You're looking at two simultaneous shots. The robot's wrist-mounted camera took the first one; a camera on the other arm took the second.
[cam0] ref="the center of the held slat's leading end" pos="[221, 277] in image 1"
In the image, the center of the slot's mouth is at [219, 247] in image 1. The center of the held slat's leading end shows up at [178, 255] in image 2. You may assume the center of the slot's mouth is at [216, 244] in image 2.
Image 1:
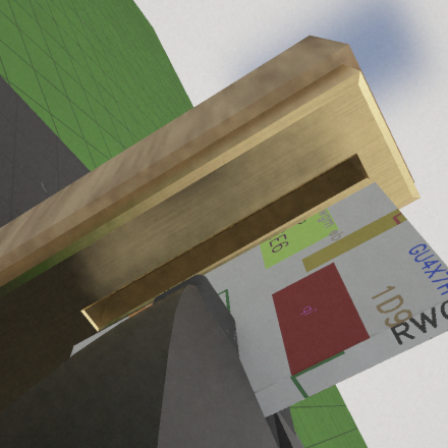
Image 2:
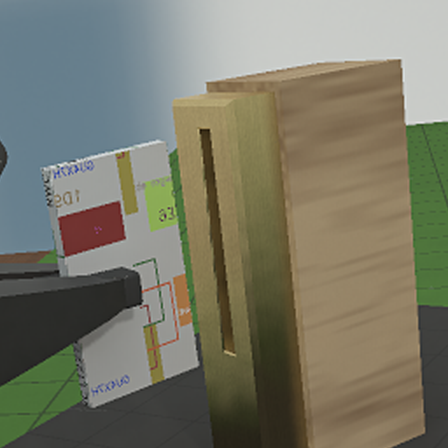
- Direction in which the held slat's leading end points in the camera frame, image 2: [0.80, -0.27, 0.53]
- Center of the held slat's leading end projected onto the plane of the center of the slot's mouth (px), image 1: [218, 249]
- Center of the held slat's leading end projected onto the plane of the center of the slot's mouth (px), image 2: [217, 245]
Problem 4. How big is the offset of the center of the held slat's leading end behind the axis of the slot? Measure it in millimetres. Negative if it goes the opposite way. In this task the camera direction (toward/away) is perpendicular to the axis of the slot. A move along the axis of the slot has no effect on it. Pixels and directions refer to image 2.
0
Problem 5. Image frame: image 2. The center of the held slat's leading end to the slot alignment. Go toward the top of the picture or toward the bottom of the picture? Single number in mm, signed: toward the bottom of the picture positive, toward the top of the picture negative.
0
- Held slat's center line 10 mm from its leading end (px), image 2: [149, 265]
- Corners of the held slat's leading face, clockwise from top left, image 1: [74, 345], [374, 181], [384, 201], [88, 360]
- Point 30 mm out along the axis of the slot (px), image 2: [127, 268]
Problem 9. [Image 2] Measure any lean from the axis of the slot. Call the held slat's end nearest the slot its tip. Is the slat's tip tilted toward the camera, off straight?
No.
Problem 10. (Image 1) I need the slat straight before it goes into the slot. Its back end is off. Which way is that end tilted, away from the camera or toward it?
Away from the camera.
